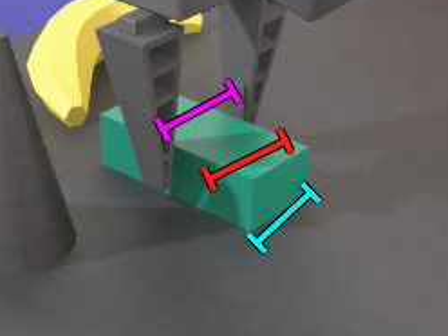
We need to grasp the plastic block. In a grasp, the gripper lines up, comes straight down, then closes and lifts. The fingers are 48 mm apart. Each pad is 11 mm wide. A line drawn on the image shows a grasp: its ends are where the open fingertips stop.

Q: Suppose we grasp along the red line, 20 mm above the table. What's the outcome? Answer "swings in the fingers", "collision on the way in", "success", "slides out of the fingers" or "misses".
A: success
